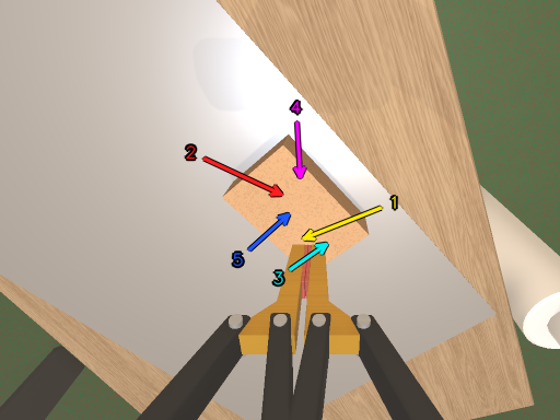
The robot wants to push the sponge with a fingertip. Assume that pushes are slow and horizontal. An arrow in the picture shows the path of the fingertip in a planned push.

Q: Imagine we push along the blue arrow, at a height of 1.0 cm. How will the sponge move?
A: It slides along with almost no turn.
